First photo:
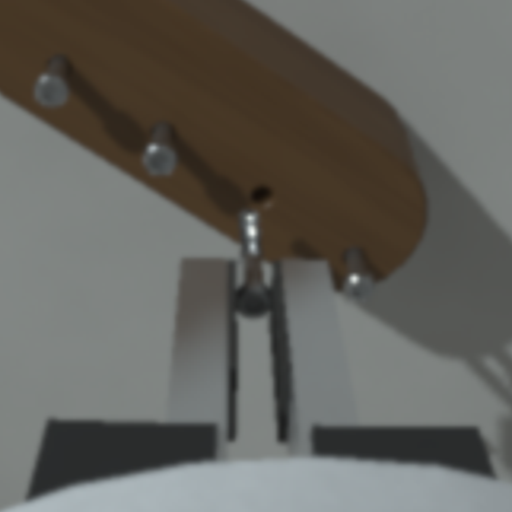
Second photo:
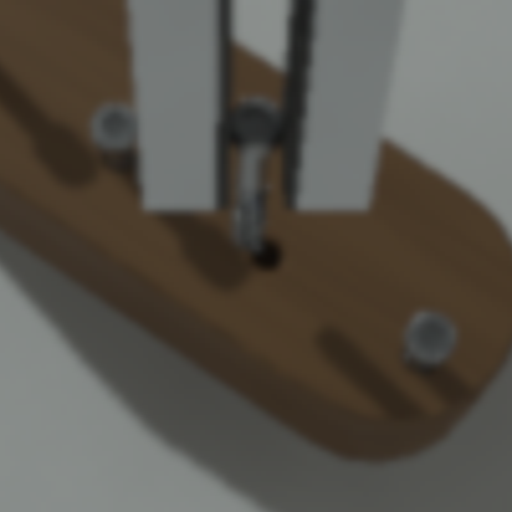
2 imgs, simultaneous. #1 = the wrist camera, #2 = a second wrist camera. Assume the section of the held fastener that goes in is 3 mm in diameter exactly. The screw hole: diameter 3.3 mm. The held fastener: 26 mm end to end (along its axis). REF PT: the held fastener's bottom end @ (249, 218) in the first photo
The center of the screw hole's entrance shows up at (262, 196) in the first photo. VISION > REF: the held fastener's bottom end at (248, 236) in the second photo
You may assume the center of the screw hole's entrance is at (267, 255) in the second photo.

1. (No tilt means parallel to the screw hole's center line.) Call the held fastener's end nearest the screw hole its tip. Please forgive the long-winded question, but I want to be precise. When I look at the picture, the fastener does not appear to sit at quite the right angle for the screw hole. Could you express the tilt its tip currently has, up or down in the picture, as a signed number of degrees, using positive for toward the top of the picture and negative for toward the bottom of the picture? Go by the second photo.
-5°

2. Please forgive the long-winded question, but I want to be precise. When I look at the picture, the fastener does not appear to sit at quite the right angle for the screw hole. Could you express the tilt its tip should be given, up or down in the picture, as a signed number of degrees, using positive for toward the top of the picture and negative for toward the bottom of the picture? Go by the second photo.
+5°

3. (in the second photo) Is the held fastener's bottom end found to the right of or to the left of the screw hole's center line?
Left

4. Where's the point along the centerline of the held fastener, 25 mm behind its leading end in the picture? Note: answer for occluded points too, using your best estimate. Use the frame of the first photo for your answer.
(253, 299)

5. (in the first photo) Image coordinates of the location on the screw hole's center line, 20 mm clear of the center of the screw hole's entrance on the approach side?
(265, 266)

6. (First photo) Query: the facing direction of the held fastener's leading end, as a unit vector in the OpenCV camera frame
[0.02, -0.41, 0.91]

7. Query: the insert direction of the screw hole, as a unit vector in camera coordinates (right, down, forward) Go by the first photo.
[0.03, -0.50, 0.87]

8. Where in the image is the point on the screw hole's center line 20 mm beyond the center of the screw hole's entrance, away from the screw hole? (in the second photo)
(274, 197)

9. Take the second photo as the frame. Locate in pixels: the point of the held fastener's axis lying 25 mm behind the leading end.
(256, 128)

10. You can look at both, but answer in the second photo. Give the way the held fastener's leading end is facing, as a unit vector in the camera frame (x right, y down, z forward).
[0.02, 0.43, 0.90]

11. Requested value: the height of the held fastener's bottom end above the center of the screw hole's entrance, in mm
6.9 mm

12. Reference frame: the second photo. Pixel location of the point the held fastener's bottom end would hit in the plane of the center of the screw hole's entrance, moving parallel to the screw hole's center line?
(246, 254)

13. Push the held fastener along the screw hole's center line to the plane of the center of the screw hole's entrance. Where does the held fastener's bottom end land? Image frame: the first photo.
(248, 196)
